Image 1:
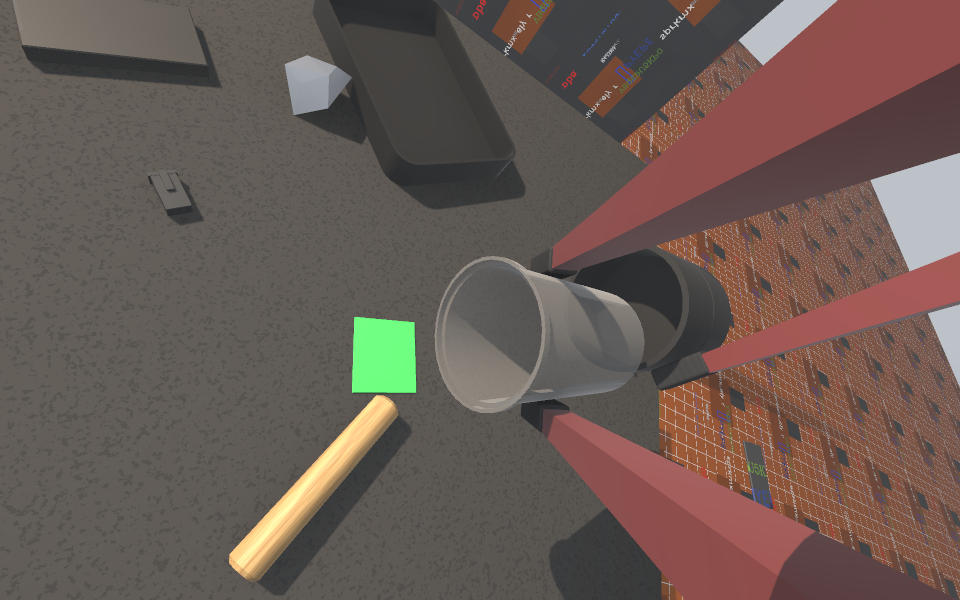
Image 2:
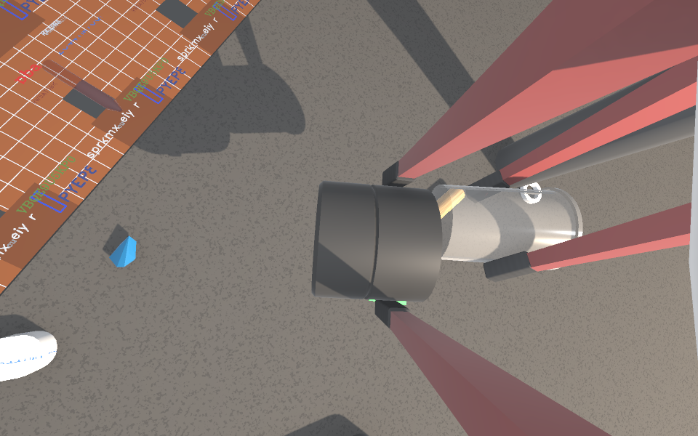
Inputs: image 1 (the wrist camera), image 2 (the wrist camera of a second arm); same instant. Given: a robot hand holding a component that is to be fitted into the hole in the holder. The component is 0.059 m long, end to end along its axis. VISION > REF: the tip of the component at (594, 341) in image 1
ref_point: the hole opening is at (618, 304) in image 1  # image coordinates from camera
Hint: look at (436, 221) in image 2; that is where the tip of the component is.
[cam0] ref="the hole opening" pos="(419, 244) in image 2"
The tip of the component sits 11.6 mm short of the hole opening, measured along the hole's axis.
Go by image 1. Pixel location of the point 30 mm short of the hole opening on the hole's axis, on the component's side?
(575, 296)
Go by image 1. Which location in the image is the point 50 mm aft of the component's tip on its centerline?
(505, 334)
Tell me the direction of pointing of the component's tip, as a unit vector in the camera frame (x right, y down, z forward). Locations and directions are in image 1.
[0.72, 0.11, 0.69]
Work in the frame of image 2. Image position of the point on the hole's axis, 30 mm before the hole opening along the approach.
(480, 248)
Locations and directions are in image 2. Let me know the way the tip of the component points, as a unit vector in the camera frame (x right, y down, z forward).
[-1.00, -0.06, -0.07]
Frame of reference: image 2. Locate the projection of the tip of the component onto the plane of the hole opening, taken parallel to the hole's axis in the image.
(414, 220)
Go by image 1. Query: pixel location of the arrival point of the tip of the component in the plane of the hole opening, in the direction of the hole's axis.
(610, 342)
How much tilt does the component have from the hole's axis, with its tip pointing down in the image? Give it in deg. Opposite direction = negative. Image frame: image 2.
1
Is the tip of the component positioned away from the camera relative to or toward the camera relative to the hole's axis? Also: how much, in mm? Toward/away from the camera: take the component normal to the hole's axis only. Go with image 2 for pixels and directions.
Away, 9.7 mm
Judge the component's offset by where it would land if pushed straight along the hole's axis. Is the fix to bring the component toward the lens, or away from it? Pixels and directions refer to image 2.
Toward the lens, 9.7 mm.
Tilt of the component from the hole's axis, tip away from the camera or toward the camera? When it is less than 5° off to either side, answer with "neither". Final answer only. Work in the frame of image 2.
neither
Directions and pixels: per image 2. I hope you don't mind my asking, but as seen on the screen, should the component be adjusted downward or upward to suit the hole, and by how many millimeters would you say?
Downward, 11.7 mm
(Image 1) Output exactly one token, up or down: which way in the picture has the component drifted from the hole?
down
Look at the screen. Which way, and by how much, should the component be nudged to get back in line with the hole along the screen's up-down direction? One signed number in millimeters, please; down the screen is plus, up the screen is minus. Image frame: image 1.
-15.1 mm
